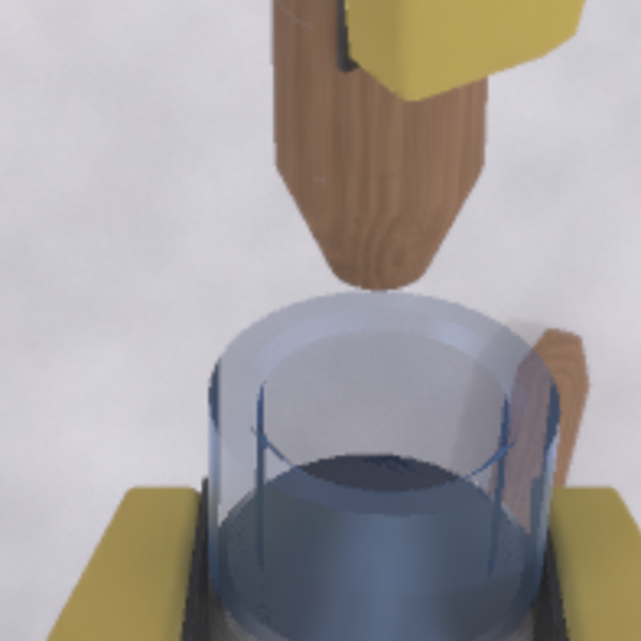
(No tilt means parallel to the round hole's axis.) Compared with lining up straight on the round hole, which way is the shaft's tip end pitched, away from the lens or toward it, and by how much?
Toward the lens, 2°

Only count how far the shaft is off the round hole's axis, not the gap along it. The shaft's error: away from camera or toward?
Away from the camera.

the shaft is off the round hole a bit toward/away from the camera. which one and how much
away, 2.1 mm

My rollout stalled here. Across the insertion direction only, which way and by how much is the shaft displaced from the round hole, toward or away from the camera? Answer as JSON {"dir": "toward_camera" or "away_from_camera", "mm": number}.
{"dir": "away_from_camera", "mm": 2.1}

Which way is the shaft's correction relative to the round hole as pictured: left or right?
Right

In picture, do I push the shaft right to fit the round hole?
Yes

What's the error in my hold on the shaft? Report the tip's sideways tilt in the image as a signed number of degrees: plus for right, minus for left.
2°

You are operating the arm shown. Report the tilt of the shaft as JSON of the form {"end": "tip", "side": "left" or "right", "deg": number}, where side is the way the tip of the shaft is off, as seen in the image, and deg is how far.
{"end": "tip", "side": "right", "deg": 2}
